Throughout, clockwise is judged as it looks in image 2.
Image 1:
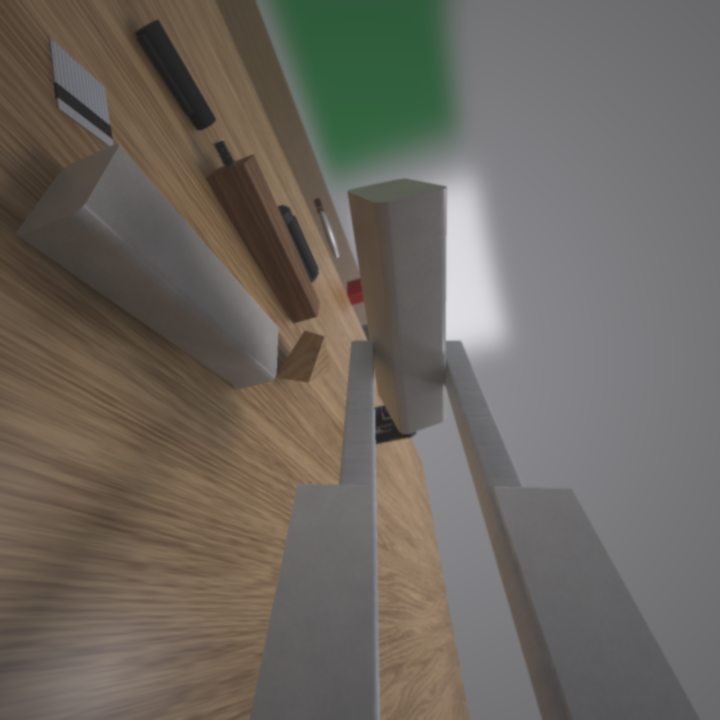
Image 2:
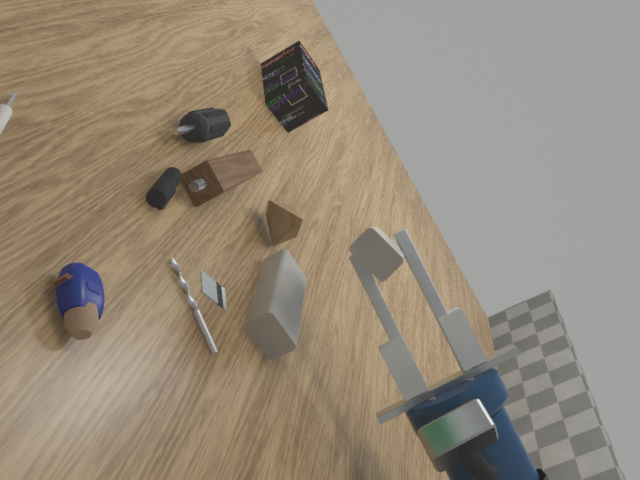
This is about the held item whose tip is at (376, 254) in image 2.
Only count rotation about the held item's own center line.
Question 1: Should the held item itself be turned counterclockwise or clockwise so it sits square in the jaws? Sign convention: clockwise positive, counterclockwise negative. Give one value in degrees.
19

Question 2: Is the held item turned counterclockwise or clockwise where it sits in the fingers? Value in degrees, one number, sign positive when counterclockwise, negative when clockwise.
19
